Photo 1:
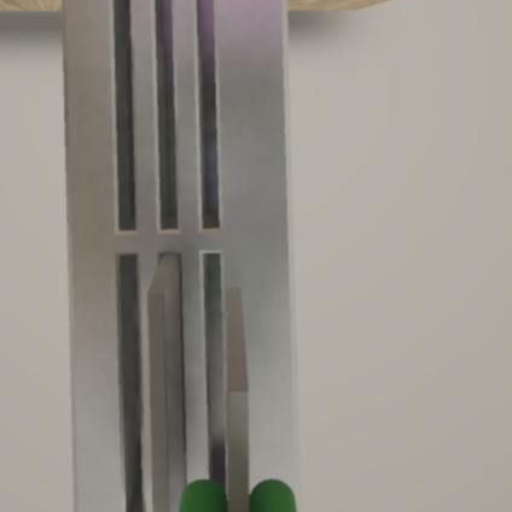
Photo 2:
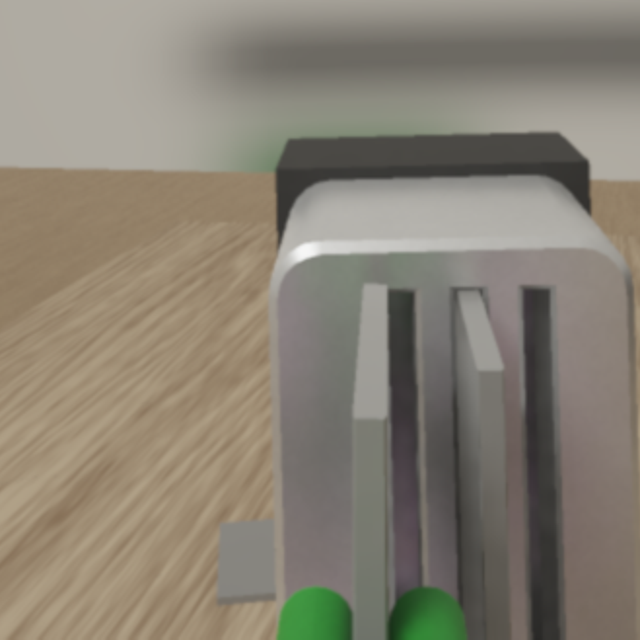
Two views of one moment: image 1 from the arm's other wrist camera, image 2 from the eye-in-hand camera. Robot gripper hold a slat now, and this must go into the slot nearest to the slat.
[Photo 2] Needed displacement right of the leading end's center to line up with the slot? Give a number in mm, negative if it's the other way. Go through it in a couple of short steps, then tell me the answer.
Leading end at (376, 510), slot at (407, 508)
Gap along the axis ≈ 8.5 mm
Pushed straight in, it lands at (376, 477)
Its miss has a component of 29.6 px left
Scale that way ≈ 7.82 px/mm
Offset = 29.6 / 7.82 = 3.8 mm
Answer: 3.8

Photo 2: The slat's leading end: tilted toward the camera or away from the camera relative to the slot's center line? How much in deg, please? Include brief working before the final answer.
If it were straight, the slat would be seen about 27° from end-on
It's seen about 25° from end-on
Its back end leans 27 - 25 = 2° toward the camera, so its leading end points away from the camera
Answer: 2 degrees away

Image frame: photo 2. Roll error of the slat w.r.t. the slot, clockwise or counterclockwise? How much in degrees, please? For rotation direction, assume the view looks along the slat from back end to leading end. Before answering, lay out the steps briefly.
Across its leading end, its midline runs from (364, 510) to (388, 511)
Matched to the slot, that would run from (364, 511) to (388, 510)
So it's rolled about 1° clockwise
Answer: 1 degree clockwise

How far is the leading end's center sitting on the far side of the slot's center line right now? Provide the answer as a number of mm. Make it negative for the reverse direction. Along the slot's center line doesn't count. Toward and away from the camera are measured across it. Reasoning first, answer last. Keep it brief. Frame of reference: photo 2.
Photo 2: leading end at (376, 510), slot at (407, 508)
Photo 1: leading end at (234, 425), slot at (214, 385)
Let g be the gap along the axis, d the offset away from photo 2's camera, and s the offset to the right in photo 2
s ≈ -3.8 mm
In photo 2 it looks 0.1 mm out along the axis: 0.45 g + 0.89 d + 0.02 s = 0.1
In photo 1 it looks 6.7 mm out along the axis: 0.4 g - 0.91 d + 0.1 s = 6.7
Solving: g = 8.4 mm, d = -4.1 mm
Answer: -4.1

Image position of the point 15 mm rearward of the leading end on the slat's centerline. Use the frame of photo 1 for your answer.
(235, 470)

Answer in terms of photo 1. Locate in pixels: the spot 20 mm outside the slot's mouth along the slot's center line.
(211, 435)

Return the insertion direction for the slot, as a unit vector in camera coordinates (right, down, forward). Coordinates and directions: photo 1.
[0.01, 0.01, 1.00]

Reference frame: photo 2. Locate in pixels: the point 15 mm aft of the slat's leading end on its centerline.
(375, 576)

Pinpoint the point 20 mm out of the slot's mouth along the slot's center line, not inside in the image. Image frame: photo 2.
(413, 599)

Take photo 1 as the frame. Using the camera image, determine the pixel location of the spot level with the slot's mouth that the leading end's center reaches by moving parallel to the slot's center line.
(234, 404)
